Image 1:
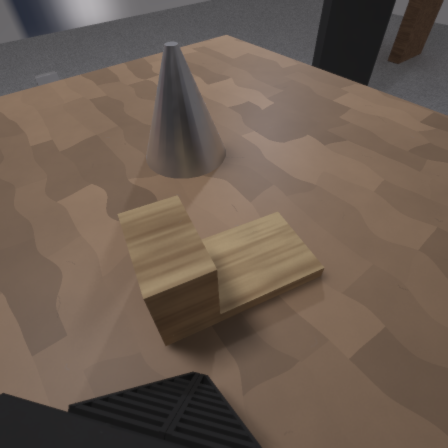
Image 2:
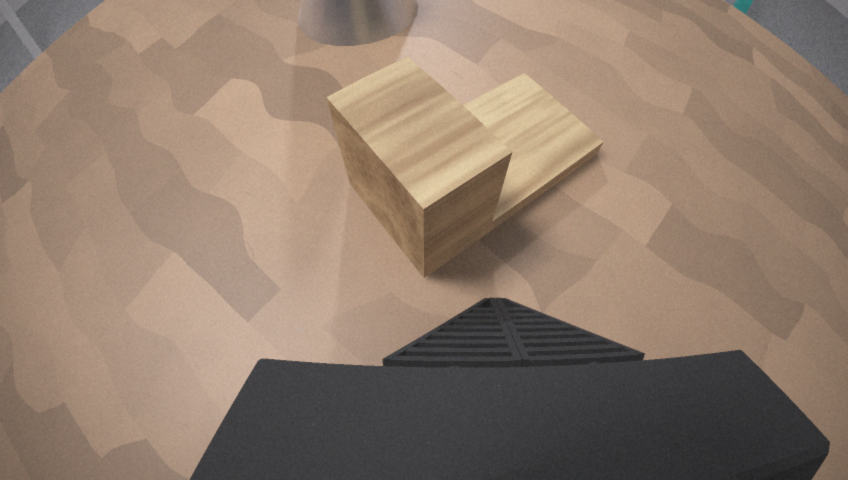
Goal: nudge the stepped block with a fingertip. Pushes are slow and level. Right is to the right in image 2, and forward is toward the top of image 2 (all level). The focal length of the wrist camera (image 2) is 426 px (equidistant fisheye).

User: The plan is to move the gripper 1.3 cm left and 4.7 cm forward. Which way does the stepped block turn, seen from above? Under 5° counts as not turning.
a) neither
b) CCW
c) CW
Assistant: a
